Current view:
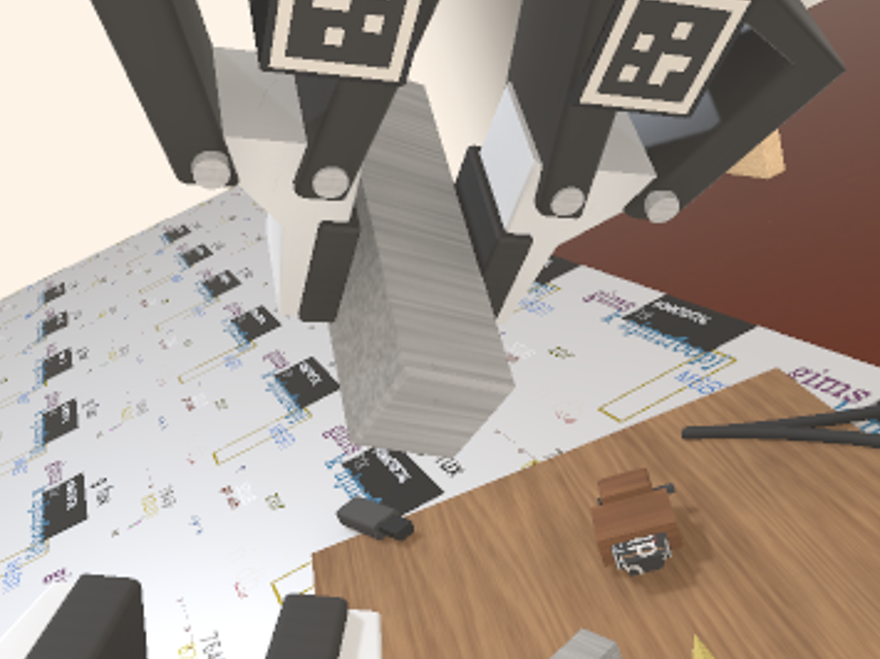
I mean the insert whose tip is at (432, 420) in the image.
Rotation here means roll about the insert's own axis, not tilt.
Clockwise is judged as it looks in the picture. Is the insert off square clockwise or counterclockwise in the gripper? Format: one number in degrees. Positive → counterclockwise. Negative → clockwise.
-13
